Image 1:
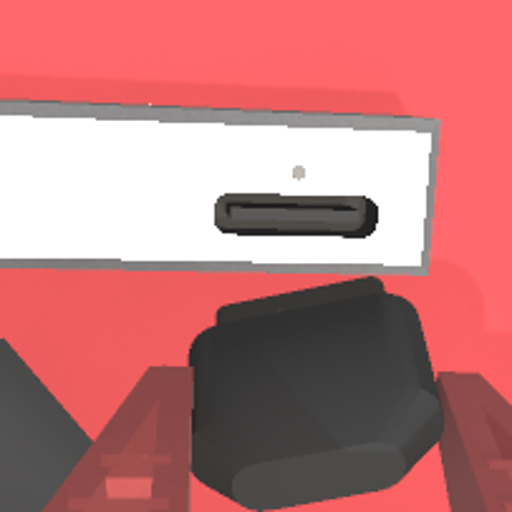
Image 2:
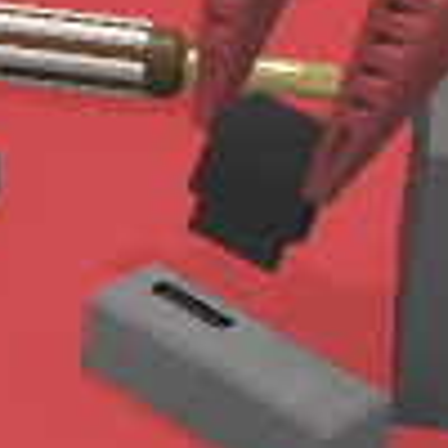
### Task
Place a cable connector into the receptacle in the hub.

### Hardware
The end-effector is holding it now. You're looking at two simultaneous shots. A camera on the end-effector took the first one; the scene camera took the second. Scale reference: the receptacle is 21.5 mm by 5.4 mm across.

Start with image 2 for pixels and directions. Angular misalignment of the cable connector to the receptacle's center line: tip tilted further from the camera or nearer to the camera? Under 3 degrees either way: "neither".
Nearer
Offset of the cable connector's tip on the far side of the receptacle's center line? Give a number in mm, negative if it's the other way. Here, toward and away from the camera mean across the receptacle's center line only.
7.2
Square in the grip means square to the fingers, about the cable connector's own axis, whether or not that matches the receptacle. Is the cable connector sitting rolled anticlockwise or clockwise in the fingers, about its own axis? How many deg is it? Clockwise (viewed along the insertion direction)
15 degrees anticlockwise
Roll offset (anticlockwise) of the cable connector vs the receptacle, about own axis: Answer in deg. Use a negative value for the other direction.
16
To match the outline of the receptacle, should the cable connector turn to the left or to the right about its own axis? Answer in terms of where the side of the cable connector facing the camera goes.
Left
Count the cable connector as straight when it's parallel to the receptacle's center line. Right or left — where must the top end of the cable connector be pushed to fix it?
It must be pushed to the left.
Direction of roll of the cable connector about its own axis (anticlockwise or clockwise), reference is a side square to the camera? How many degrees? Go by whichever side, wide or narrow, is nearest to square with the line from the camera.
16 degrees clockwise
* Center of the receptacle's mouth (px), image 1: (296, 215)
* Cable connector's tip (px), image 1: (300, 306)
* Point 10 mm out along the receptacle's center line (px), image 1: (309, 224)
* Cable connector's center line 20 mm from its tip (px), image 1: (310, 404)
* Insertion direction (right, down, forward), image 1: [-0.16, -0.32, 0.94]
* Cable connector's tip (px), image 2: (230, 249)
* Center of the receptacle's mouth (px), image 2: (192, 305)
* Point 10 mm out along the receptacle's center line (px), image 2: (195, 265)
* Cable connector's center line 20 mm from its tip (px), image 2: (267, 163)
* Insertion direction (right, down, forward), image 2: [-0.08, 0.85, 0.52]
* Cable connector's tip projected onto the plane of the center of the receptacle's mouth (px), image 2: (226, 289)
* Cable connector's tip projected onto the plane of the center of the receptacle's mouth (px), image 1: (288, 291)
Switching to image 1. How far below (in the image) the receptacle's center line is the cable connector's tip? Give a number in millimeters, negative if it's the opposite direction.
9.9
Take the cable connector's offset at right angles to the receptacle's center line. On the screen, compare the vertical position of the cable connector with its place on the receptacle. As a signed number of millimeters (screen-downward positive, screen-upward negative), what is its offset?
+9.9 mm
